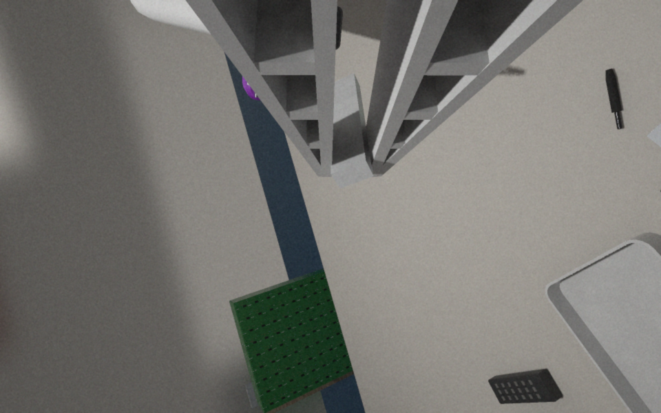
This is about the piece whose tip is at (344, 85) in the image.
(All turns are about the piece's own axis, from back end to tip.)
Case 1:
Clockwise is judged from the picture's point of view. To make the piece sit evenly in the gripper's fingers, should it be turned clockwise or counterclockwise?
Clockwise
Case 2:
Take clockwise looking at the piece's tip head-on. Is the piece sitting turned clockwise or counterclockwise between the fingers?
Clockwise
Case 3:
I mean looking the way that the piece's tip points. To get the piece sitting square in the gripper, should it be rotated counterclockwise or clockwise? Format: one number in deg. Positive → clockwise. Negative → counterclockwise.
+26
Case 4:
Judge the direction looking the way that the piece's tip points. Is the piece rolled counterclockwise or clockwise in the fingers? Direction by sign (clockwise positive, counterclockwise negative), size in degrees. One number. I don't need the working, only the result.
-26
